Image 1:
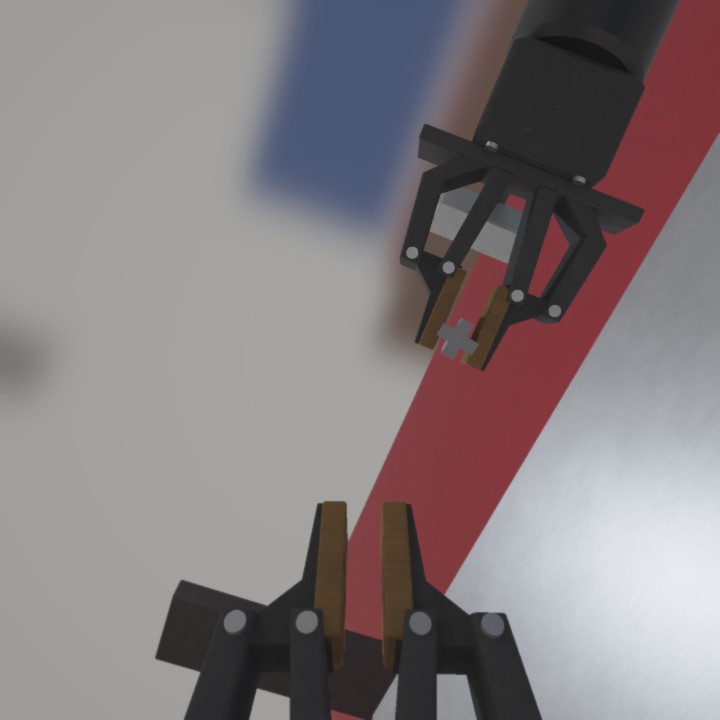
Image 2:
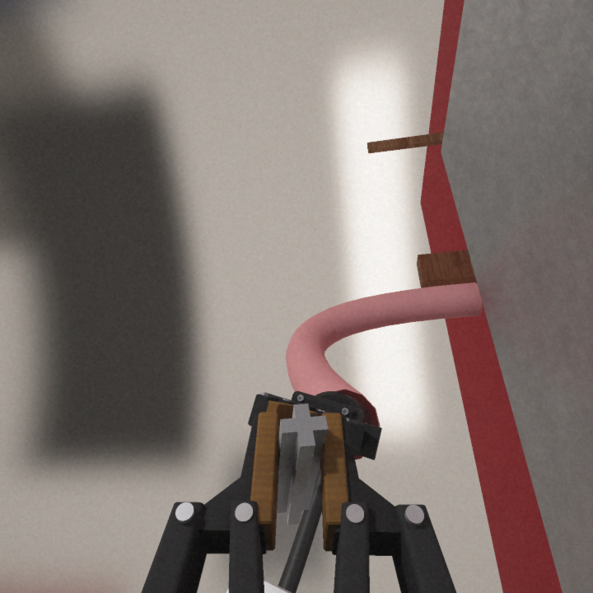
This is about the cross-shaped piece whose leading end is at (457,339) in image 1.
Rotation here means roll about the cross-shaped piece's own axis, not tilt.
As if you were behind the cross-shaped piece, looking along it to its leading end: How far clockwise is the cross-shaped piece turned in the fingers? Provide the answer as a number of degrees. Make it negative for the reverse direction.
-8
